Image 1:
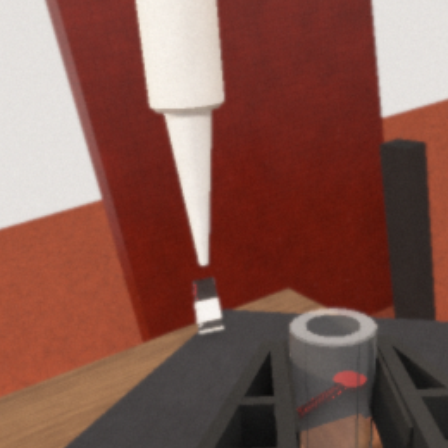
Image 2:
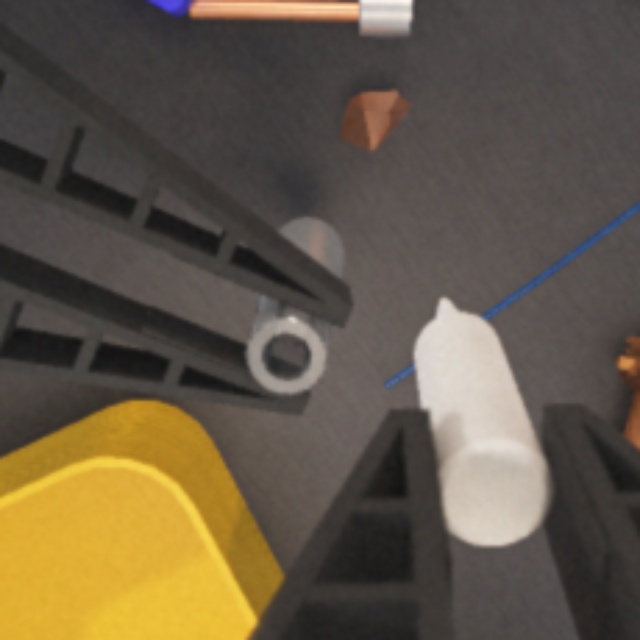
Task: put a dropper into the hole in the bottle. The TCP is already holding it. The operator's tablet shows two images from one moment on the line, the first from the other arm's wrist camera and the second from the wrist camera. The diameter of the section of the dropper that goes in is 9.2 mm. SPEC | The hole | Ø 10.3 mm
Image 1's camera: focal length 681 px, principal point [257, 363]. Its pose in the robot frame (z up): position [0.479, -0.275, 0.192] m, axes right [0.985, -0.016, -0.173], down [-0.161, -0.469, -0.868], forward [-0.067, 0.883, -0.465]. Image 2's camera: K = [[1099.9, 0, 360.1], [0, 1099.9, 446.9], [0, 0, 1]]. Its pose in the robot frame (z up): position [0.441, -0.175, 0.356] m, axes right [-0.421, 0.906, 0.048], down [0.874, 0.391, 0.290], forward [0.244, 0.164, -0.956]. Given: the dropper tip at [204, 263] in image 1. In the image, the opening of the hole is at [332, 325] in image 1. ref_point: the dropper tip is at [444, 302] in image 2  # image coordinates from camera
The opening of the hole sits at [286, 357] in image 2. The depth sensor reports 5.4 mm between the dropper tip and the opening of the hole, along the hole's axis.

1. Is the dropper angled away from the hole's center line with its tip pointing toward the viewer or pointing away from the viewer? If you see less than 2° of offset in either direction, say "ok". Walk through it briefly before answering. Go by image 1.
Tip at [204, 263]
30 mm back along its center line: [188, 116]
If it were straight, that would be at [191, 116]
The difference has a component of 0.2 px toward the viewer
At about 0.86 px/mm, that's 0.2 / 0.86 = 0.2 mm
Its back end leans asin(0.2 / 30) = 0° that way
Answer: ok

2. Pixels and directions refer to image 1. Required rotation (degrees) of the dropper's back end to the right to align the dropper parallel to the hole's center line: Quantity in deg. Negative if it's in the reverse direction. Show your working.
Tip at [204, 263]
30 mm back along its center line: [188, 116]
If it were straight, that would be at [191, 116]
The difference has a component of 2.9 px to the left
At about 5.16 px/mm, that's 2.9 / 5.16 = 0.6 mm
Its back end leans asin(0.6 / 30) = 1° that way, so its tip points to the right
Answer: +1

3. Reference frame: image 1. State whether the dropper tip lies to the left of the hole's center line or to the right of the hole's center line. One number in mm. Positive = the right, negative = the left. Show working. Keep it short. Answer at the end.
Tip at [204, 263], hole at [332, 325]
Gap along the axis ≈ 5.4 mm
Pushed straight in, it lands at [206, 286]
Its miss has a component of 124.5 px to the left
Scale that way ≈ 4.93 px/mm
Offset = 124.5 / 4.93 = 25.3 mm
Answer: -25.3

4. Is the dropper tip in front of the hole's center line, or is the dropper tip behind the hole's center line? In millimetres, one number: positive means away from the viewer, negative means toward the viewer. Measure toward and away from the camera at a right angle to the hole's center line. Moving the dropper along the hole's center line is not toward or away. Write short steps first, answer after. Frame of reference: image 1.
Image 1: tip at [204, 263], hole at [332, 325]
Image 2: tip at [444, 302], hole at [286, 357]
Let g be the gap along the axis, d the offset away from image 1's camera, and s the offset to the right in image 1
s ≈ -25.3 mm
In image 1 it looks 13.2 mm out along the axis: 0.91 g + 0.42 d + 0.05 s = 13.2
In image 2 it looks 27.9 mm across the axis (right is positive): 0.97 d - 0.23 s = 27.9
Solving: g = 5.4 mm, d = 22.8 mm
Answer: +22.8
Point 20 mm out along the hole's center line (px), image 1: [333, 221]
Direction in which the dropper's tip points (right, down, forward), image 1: [0.06, 0.88, 0.47]
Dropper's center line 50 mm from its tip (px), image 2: [466, 389]
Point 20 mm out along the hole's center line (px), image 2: [279, 392]
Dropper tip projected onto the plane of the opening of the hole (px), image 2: [442, 295]

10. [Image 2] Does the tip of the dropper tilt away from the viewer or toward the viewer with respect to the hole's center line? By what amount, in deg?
Away, 1°

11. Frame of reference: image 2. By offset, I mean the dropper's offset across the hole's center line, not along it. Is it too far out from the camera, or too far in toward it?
Too far in toward the camera, 13.1 mm.
